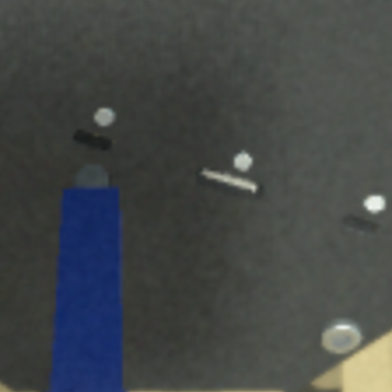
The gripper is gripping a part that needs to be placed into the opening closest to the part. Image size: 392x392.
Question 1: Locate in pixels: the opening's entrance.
[93, 141]
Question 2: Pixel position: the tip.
[93, 166]
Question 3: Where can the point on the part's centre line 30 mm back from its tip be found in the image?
[88, 364]
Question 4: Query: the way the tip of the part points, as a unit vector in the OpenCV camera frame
[0.00, -0.76, 0.65]
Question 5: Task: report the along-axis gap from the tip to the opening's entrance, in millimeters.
2 mm
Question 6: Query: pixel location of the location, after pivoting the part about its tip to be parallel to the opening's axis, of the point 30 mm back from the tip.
[75, 362]
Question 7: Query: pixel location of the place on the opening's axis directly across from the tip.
[92, 150]
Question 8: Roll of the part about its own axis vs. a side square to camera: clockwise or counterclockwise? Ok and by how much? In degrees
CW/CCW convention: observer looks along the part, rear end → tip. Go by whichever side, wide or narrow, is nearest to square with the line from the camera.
Hard to tell from this view: probably between 9° clockwise and 22° counterclockwise. I'd look again from closer, or from another side.
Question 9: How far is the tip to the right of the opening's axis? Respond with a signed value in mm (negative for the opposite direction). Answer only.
0
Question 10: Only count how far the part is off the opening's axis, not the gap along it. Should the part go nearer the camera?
Yes
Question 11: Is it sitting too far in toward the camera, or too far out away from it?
Too far out away from it
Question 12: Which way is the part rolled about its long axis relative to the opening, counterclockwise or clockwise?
Counterclockwise
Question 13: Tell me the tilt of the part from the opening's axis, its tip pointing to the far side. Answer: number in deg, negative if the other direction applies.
0
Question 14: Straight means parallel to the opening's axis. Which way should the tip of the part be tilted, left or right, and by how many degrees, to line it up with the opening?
Right, 2 degrees
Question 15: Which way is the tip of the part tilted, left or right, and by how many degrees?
Left, 2 degrees
